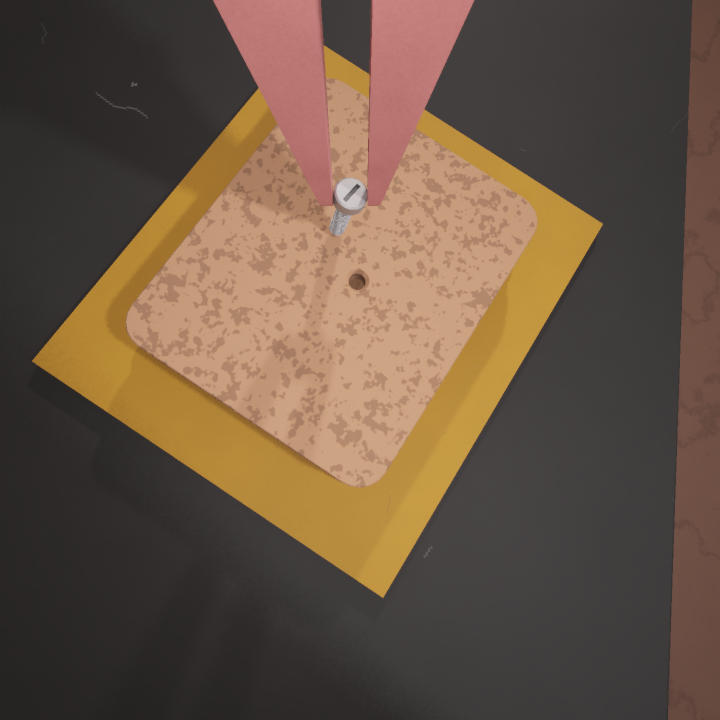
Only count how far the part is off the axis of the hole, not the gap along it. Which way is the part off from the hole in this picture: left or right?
left

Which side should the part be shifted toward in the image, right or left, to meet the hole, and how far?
Right, 11 mm

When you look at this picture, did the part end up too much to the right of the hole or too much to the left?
left

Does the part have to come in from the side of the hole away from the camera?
Yes

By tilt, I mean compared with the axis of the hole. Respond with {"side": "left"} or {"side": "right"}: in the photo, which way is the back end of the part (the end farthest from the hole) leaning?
{"side": "right"}

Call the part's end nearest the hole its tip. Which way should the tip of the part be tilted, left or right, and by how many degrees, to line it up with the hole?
Right, 7 degrees

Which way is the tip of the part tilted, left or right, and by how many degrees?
Left, 7 degrees
